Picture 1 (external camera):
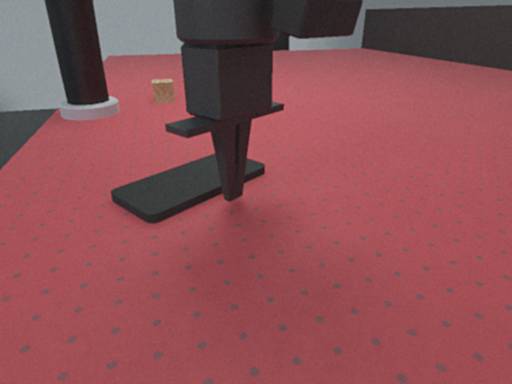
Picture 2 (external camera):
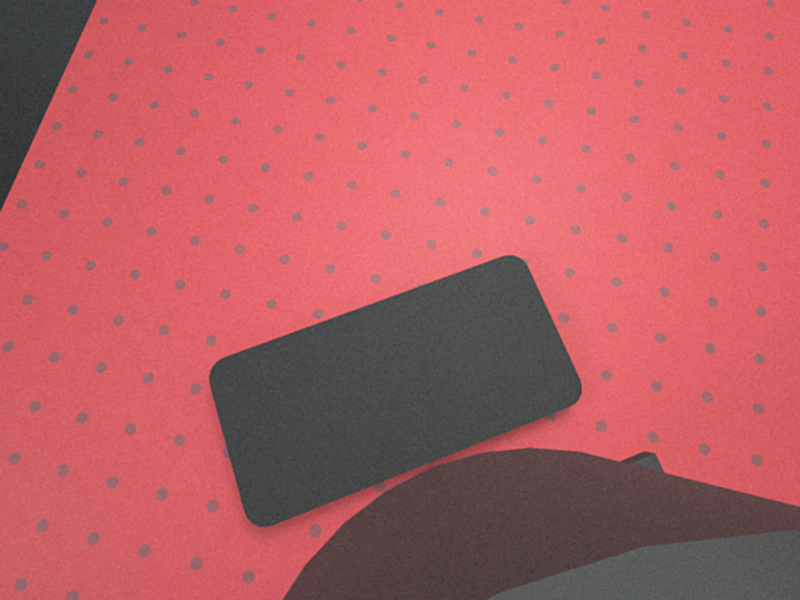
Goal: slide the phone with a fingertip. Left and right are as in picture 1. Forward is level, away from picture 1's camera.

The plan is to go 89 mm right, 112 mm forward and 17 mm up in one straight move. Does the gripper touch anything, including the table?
No.
